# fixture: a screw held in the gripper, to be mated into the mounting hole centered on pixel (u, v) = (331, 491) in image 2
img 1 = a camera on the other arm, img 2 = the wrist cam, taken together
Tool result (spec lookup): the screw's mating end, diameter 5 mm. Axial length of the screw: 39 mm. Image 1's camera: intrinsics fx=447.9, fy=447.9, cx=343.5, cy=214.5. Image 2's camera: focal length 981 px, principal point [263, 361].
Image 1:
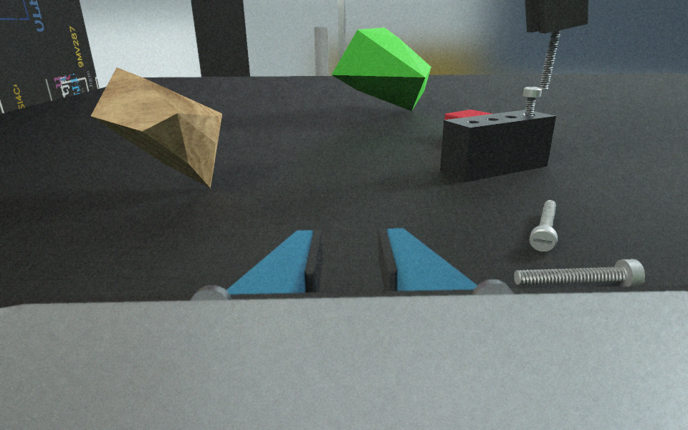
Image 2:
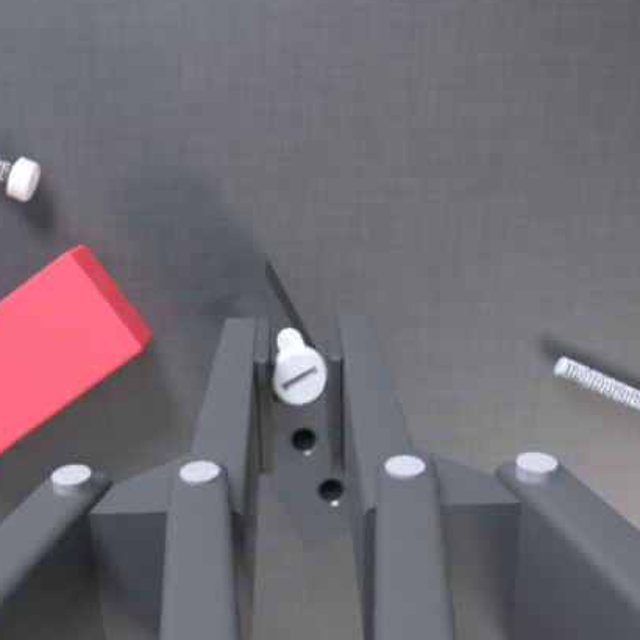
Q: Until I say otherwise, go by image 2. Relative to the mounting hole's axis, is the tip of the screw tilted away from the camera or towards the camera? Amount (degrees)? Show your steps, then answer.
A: If it were straight, the screw would be seen about 11° from end-on
It's seen about 10° from end-on
Its tail end leans 11 - 10 = 1° towards the camera, so its tip points away from the camera
Answer: 1° away
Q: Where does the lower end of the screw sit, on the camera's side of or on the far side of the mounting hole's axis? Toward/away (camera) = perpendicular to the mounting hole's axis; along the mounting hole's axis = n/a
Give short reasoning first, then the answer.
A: Image 2: tip at [289, 340], mounting hole at [331, 491]
Image 1: tip at [543, 88], mounting hole at [472, 121]
Let g be the gap along the axis, d the offset away from image 2's camera, and s the offset to the right in image 2
s ≈ -6.8 mm
In image 2 it looks -31.5 mm out along the axis: 0.35 g + 0.94 d + 0.04 s = -31.5
In image 1 it looks 19.2 mm out along the axis: 0.98 g - 0.06 d - 0.19 s = 19.2
Solving: g = 15.9 mm, d = -39.1 mm
Answer: Camera's side
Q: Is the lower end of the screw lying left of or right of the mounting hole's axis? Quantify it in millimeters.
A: 6.8 mm left
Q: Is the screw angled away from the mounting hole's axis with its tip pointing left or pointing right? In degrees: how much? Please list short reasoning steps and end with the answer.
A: Tip at [289, 340]
30 mm back along its center line: [296, 367]
If it were straight, that would be at [288, 374]
The difference has a component of 8.5 px right
At about 5.71 px/mm, that's 8.5 / 5.71 = 1.5 mm
Its tail end leans asin(1.5 / 30) = 3° that way, so its tip points left
Answer: 3° left
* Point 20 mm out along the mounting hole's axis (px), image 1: [476, 83]
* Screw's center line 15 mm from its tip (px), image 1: [549, 59]
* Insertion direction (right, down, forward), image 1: [0.01, 0.92, 0.40]
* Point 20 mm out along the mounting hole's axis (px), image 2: [335, 525]
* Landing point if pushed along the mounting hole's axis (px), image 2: [289, 326]
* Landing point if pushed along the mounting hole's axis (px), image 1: [538, 117]
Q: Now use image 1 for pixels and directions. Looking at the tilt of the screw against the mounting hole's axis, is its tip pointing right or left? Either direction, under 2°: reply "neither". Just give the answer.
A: Left
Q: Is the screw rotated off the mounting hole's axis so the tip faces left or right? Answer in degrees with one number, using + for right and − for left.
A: -3
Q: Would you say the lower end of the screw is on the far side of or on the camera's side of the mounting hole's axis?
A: Far side
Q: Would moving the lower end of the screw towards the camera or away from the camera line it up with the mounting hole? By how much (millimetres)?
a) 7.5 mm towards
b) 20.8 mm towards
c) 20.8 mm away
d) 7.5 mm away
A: b
